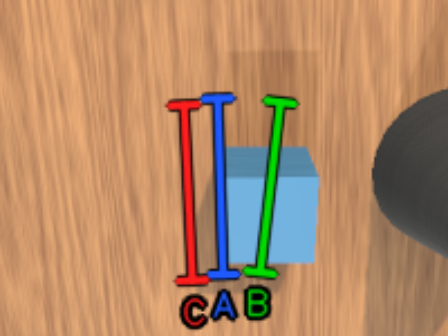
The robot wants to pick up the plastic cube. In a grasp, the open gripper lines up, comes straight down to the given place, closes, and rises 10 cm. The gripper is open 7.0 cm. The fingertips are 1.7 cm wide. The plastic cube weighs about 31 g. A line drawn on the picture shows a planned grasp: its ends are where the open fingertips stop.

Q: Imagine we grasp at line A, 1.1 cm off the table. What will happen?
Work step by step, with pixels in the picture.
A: Open fingertips: [217, 98] and [223, 274]
Way in: clear.
The fingers overlap it by 2.1 cm from their tips.
Width at the pads: 3.2 cm
Once gripped, the pads press on it head-on.
Weight: about 31 g
Center of mass: [265, 203], 1.4 cm horizontally from the middle of where it's gripped
The pads can hold that.
Answer: It's held firmly, and lifts cleanly.
